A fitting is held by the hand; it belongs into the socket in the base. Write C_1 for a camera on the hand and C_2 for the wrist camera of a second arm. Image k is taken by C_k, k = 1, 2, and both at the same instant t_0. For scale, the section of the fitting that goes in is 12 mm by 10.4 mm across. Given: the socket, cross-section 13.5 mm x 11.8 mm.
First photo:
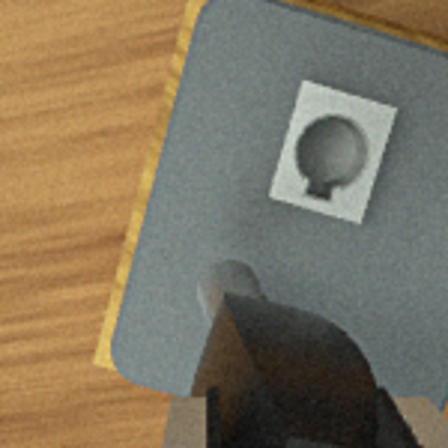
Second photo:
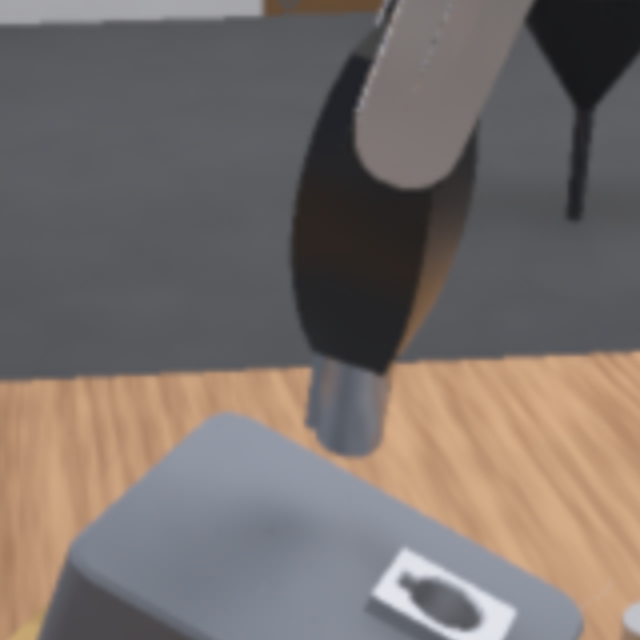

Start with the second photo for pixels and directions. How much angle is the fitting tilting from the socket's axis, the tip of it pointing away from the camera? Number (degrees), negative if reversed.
13
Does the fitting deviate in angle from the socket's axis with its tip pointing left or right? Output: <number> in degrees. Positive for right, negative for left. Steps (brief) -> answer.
Tip at x=348, y=437
30 mm back along its center line: x=375, y=261
If it were straight, that would be at x=430, y=259
The difference has a component of 46.2 px left
At about 7.22 px/mm, that's 46.2 / 7.22 = 6.4 mm
Its back end leans asin(6.4 / 30) = 12° that way, so its tip points right
=> 12
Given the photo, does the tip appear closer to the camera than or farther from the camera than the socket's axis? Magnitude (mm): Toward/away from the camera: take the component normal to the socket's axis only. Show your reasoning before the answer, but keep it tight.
Tip at x=348, y=437, socket at x=446, y=602
Gap along the axis ≈ 10.2 mm
Pushed straight in, it lands at x=323, y=492
Its miss has a component of 43.0 px farther from the camera
Scale that way ≈ 3.25 px/mm
Offset = 43.0 / 3.25 = 13.2 mm
=> farther, 13.2 mm
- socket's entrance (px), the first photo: x=332, y=153
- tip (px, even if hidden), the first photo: x=227, y=288
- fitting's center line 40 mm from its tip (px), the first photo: x=280, y=405
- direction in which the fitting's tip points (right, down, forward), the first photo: [-0.17, -0.52, 0.84]
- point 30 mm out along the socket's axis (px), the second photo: x=538, y=435
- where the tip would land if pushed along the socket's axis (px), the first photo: x=226, y=278
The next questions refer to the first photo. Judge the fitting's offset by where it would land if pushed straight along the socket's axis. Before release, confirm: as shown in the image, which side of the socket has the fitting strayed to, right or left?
Left
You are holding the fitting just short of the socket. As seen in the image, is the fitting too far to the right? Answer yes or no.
No
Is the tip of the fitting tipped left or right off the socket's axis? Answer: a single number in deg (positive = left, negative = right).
10
